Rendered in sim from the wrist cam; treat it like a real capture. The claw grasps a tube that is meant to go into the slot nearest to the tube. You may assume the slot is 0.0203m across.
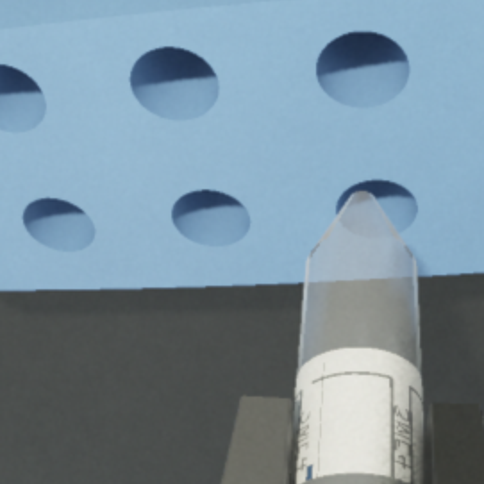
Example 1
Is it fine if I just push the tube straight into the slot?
Yes. It's lined up and straight, so guide it straight in.
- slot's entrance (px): (362, 70)
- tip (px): (362, 200)
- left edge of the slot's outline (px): (315, 70)
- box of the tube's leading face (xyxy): [349, 191, 375, 209]
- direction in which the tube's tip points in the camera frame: [0.04, -0.63, 0.77]
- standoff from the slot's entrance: 40.6 mm
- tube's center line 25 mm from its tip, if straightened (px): (362, 309)
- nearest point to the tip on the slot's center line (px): (363, 200)
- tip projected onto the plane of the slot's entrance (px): (362, 70)
